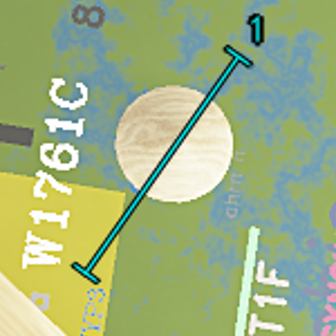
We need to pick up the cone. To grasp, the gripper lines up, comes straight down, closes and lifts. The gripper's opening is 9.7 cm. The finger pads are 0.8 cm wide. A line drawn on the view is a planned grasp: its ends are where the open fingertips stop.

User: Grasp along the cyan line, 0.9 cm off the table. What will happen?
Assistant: It slips out of the fingers as they lift.
